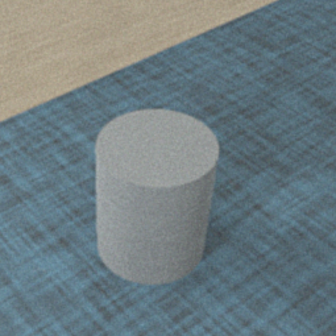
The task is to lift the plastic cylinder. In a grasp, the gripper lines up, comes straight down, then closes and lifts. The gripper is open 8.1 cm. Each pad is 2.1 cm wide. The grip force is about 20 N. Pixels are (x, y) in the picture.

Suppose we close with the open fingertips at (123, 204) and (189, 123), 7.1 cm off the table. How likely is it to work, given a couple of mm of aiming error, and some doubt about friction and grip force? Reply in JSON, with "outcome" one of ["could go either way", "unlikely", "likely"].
{"outcome": "likely"}
